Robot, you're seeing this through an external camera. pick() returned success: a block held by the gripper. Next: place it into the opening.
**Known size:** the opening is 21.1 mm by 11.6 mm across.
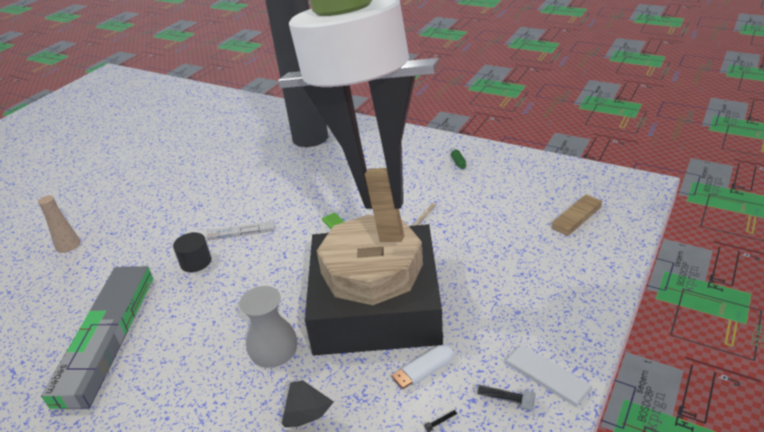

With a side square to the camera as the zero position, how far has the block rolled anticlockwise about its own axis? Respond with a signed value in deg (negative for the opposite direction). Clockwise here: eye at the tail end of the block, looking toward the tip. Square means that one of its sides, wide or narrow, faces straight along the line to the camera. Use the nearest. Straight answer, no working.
-23
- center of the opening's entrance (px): [370, 252]
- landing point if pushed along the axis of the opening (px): [393, 251]
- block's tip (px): [392, 239]
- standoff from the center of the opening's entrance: 12.2 mm

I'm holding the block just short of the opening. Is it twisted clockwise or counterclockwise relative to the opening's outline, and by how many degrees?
Clockwise, 18 degrees.

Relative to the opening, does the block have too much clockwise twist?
Yes.
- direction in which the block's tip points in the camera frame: [0.18, 0.87, 0.46]

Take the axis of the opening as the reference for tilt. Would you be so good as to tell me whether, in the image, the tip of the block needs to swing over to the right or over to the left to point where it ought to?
It needs to swing 5° over to the left.

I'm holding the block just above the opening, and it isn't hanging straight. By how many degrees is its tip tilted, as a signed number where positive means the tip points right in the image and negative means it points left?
5°
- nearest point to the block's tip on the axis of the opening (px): [368, 240]

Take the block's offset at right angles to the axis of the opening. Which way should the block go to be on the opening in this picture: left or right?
left

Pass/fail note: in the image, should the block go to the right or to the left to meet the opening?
To the left
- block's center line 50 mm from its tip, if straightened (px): [387, 186]

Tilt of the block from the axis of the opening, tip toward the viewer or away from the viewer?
toward

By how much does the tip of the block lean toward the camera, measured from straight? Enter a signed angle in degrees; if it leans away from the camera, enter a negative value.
9°
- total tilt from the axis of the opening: 11°
